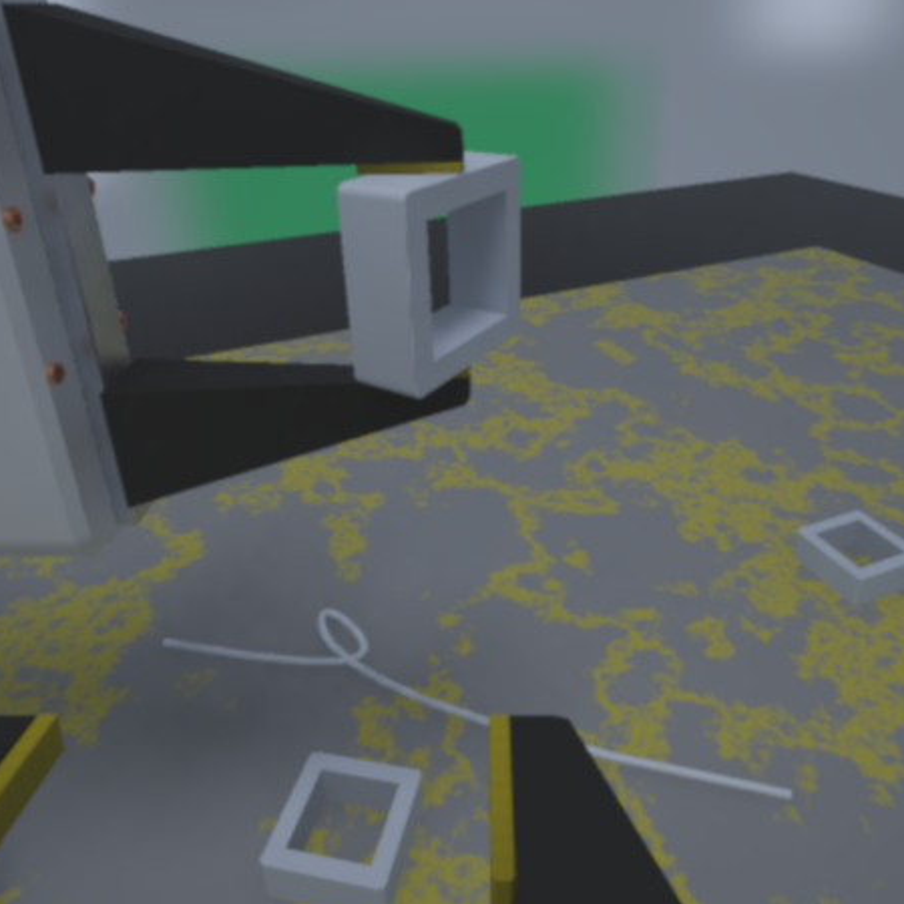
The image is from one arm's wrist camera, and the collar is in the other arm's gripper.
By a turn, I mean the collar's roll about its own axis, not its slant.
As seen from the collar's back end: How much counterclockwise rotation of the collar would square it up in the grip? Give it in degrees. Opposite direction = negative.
0
